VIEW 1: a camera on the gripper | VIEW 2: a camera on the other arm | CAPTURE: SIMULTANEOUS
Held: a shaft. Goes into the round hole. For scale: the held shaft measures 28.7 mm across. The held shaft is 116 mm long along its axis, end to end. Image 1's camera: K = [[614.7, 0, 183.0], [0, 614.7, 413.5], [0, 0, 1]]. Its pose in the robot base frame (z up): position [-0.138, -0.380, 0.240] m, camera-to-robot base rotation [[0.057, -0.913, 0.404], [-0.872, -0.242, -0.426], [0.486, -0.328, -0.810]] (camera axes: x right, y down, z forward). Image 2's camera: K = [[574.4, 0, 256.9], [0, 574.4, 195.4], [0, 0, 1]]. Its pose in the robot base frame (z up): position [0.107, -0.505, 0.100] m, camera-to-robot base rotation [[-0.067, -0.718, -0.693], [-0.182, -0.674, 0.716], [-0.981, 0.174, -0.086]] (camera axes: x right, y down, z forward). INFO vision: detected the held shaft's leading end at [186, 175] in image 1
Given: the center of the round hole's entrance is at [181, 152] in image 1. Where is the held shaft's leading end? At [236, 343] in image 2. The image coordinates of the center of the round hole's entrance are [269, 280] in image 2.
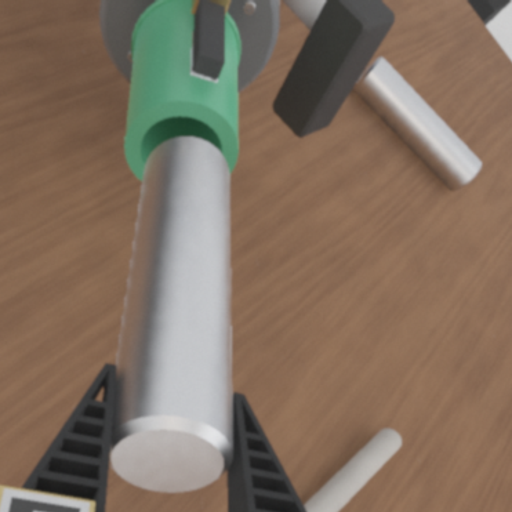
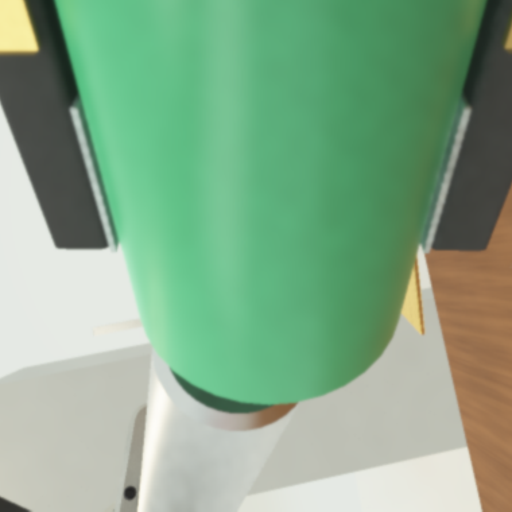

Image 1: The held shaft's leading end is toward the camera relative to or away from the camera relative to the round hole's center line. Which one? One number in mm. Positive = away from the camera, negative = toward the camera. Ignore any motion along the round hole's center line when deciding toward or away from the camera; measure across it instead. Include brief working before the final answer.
Image 1: tip at [186, 175], round hole at [181, 152]
Image 2: tip at [236, 343], round hole at [269, 280]
Let g be the gap along the axis, d the offset away from image 1's camera, and s the offset to the right in image 1
s ≈ 2.2 mm
In image 1 it looks 6.9 mm out along the axis: 0.65 g + 0.76 d - 0.01 s = 6.9
In image 2 it looks -5.8 mm across the axis (right is positive): 0.96 d - 0.28 s = -5.8
Solving: g = 17.0 mm, d = -5.4 mm
So: -5.4
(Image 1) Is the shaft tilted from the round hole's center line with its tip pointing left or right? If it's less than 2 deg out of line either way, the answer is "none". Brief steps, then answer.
Tip at [186, 175]
50 mm back along its center line: [180, 270]
If it were straight, that would be at [182, 295]
The difference has a component of 3.0 px left
At about 3.42 px/mm, that's 3.0 / 3.42 = 0.9 mm
Its tail end leans asin(0.9 / 50) = 1° that way, so its tip points right
So: none
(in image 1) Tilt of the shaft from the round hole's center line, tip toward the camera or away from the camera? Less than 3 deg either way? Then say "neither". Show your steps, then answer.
If it were straight, the shaft would be seen about 42° from end-on
It's seen about 31° from end-on
Its tail end leans 42 - 31 = 11° toward the camera, so its tip points away from the camera
So: away
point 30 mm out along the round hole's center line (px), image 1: [178, 215]
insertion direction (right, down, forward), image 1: [0.03, -0.89, 0.45]
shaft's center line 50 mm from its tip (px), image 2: [205, 443]
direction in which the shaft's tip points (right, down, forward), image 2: [0.17, -0.66, -0.73]
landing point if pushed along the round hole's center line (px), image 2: [231, 283]
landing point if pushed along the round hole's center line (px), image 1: [188, 140]
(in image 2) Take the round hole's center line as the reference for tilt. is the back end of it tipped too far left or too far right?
left
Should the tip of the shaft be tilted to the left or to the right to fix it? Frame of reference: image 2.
The tip should be tilted to the left.
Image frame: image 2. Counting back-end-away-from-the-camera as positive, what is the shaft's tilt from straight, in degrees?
5 degrees
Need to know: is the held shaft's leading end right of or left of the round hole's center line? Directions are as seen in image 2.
left
